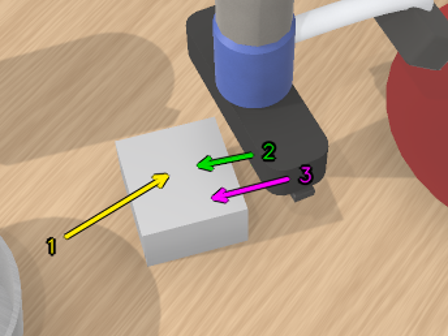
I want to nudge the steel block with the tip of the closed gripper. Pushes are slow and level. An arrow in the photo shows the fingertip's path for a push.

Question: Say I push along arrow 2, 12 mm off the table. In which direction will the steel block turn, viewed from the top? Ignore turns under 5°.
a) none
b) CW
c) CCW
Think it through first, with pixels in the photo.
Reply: The push goes from [251, 155] to [200, 165].
In the photo, it goes mostly left.
The center of mass is at [181, 190]. Projected to the push's height, it's at [182, 196].
The push's line passes above the center of mass.
Pushing left, above the center of mass, turns it counterclockwise.
Answer: c
